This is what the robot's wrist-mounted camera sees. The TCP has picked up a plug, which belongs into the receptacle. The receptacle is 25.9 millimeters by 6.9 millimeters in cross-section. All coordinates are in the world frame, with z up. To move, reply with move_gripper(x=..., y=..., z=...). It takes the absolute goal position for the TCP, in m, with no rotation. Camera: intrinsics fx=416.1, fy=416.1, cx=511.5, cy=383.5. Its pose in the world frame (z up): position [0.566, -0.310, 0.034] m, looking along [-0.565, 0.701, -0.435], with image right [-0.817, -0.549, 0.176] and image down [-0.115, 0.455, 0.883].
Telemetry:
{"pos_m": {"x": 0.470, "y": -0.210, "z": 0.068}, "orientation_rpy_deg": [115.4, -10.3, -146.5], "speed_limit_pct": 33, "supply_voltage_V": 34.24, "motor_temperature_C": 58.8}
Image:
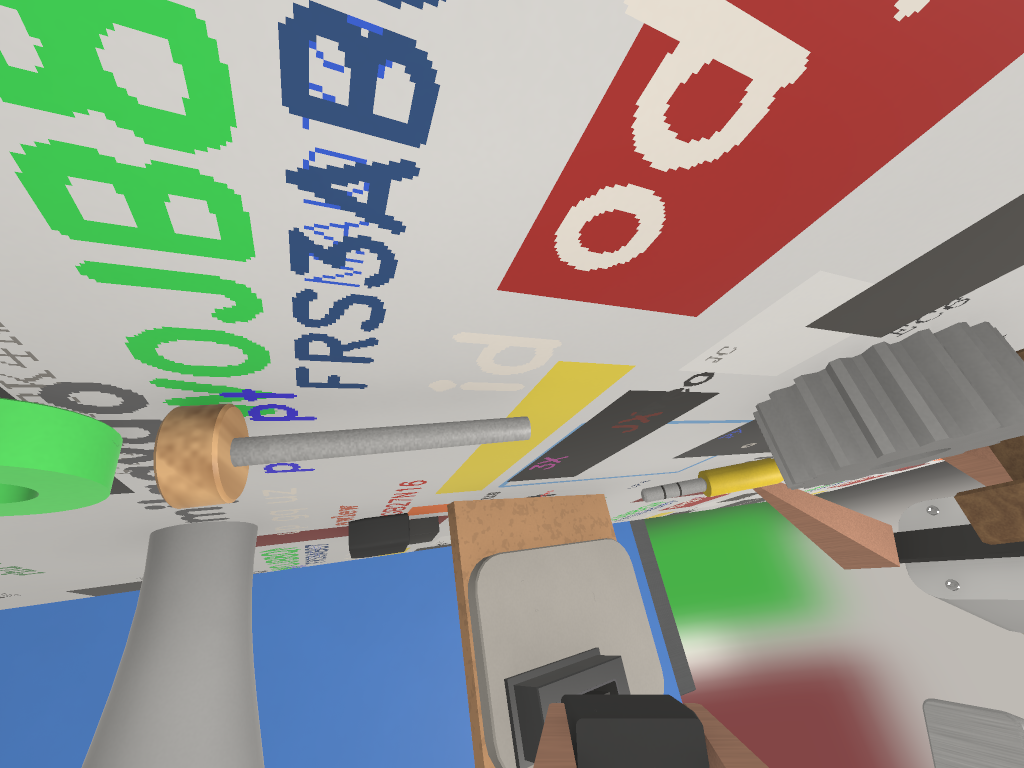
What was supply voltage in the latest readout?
34.24 V

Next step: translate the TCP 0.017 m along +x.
move_gripper(x=0.487, y=-0.210, z=0.068)

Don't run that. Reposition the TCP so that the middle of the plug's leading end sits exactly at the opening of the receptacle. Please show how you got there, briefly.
Now at {"x": 0.470, "y": -0.210, "z": 0.068}
Move by {"x": 0.000, "y": 0.008, "z": 0.000}
x: 0.470 + 0.000 = 0.470
y: -0.210 + 0.008 = -0.202
z: 0.068 + 0.000 = 0.068
Final answer: move_gripper(x=0.470, y=-0.202, z=0.068)
